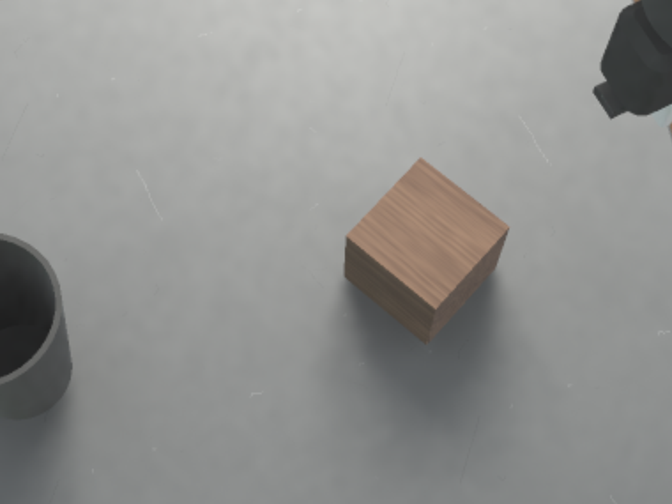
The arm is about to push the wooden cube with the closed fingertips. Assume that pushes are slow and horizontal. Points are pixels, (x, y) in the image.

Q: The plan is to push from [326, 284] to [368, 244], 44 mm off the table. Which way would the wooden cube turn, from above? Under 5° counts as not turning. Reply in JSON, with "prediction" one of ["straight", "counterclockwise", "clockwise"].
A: {"prediction": "clockwise"}
